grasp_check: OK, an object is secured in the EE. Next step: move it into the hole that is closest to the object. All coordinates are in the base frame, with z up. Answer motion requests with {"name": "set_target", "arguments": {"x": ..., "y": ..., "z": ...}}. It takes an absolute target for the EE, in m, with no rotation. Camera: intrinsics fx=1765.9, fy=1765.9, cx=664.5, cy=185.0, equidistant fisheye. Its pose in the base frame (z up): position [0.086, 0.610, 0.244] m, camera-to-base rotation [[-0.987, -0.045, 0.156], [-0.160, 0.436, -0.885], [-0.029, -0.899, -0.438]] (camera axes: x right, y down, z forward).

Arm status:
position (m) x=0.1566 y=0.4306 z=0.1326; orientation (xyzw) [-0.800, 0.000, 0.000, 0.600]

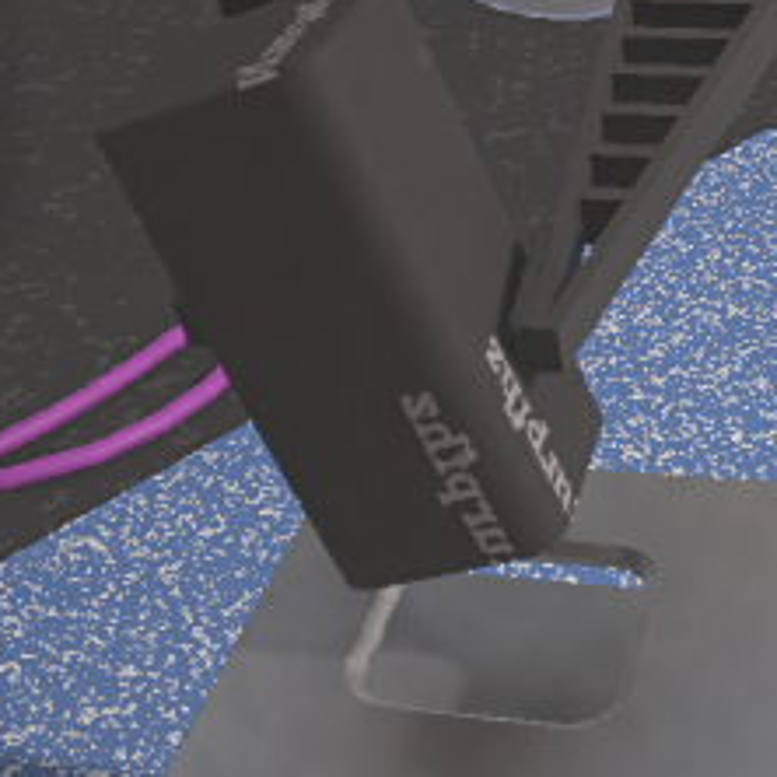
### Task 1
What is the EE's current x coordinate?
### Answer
0.1566 m

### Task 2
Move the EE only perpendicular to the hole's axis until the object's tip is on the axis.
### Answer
{"name": "set_target", "arguments": {"x": 0.1525, "y": 0.4370, "z": 0.1326}}

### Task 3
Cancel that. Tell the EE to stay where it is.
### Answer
{"name": "set_target", "arguments": {"x": 0.1566, "y": 0.4306, "z": 0.1326}}

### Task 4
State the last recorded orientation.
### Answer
[-0.800, 0.000, 0.000, 0.600]
